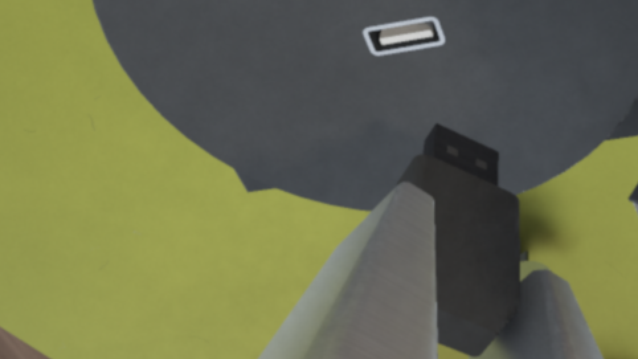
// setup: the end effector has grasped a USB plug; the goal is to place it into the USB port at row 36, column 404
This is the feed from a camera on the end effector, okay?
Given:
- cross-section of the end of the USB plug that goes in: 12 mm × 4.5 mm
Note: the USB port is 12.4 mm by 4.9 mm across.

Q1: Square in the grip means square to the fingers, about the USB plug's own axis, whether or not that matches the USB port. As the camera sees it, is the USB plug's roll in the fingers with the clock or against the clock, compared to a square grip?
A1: against the clock
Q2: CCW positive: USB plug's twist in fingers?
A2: +10°
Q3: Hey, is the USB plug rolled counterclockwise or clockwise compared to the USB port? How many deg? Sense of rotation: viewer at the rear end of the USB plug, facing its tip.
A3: clockwise, 43 degrees
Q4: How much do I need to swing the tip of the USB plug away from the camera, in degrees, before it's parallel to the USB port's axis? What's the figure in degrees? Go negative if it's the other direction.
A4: -8
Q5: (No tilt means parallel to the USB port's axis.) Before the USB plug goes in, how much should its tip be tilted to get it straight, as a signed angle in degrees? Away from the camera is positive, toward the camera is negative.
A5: -8°
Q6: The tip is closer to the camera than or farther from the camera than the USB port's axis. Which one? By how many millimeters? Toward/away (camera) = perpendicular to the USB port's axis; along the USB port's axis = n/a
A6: farther, 5.2 mm
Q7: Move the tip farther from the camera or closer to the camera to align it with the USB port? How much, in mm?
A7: closer, 5.2 mm
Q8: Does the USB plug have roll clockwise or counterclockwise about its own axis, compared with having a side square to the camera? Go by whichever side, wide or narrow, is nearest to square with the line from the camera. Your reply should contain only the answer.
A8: clockwise
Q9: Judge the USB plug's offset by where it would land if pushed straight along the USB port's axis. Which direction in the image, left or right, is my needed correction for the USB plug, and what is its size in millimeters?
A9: Left, 12.6 mm
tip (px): (461, 146)
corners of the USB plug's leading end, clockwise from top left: (436, 121), (499, 151), (486, 169), (423, 140)
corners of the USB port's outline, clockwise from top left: (366, 31), (433, 19), (441, 41), (375, 52)
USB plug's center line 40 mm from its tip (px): (448, 326)
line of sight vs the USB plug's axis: 37 degrees
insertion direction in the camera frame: [0.03, -0.65, 0.76]
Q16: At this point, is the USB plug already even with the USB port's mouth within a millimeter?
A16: no
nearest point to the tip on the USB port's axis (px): (389, 112)
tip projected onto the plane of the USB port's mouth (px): (470, 68)
